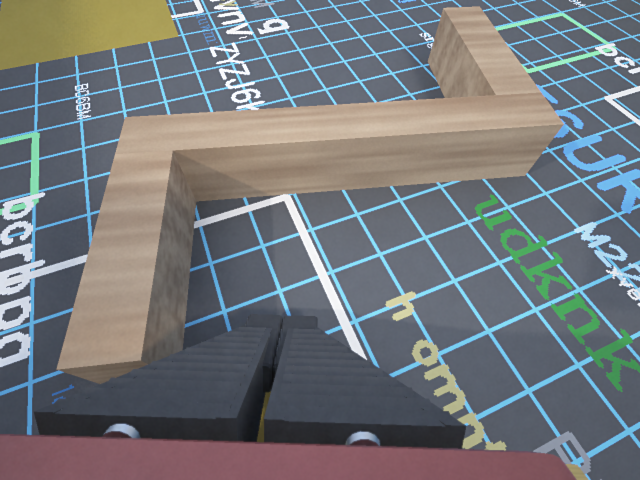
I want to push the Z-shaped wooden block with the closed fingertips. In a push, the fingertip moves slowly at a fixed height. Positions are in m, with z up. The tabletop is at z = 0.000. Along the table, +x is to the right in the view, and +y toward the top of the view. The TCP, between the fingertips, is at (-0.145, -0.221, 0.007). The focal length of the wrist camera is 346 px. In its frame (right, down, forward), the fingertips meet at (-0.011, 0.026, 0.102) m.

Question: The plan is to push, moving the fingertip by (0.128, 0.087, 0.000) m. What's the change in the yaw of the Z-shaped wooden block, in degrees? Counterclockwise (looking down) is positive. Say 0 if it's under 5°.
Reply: 0
